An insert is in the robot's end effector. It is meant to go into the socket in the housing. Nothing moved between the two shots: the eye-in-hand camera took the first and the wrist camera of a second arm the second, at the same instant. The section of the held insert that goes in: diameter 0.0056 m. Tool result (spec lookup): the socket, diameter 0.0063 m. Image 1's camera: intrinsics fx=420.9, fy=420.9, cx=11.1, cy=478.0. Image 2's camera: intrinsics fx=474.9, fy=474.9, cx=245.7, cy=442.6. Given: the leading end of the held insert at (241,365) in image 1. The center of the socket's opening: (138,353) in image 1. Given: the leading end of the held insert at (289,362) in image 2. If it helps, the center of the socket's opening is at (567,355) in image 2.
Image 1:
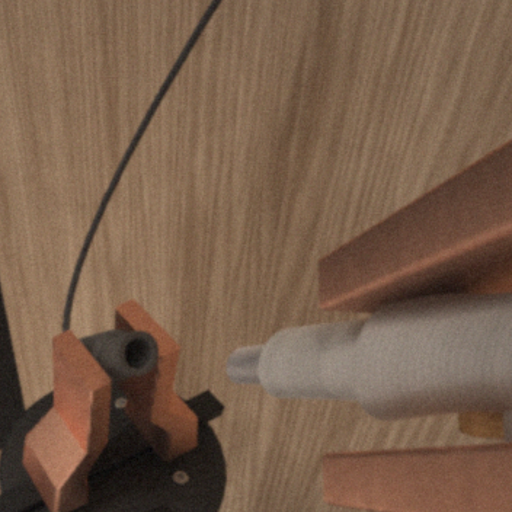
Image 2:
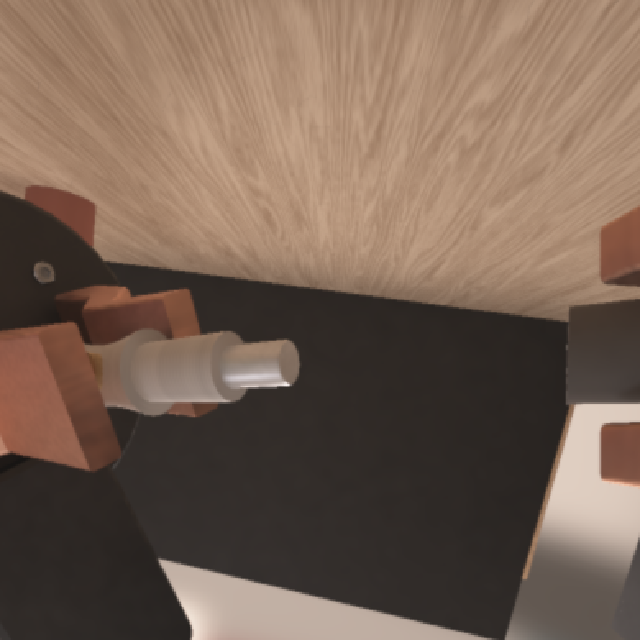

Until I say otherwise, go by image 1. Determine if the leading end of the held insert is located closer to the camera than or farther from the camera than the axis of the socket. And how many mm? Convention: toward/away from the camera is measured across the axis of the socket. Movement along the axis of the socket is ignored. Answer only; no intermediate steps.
2.0 mm farther
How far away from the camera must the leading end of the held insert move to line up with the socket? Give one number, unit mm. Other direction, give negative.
-2.0
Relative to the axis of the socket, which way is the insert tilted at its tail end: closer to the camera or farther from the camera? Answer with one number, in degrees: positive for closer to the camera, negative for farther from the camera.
0
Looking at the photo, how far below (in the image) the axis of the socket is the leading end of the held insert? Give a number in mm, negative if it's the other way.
3.6
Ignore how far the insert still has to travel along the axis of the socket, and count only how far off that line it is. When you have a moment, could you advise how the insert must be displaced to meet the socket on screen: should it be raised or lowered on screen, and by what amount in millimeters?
Raised, 3.6 mm
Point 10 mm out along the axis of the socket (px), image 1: (164,350)
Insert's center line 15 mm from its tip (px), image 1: (331,361)
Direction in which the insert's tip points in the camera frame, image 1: [-0.20, -0.22, 0.95]
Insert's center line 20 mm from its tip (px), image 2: (167,371)
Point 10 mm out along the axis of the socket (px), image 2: (456,362)
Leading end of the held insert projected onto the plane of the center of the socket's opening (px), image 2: (568,342)
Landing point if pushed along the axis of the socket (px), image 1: (147,370)
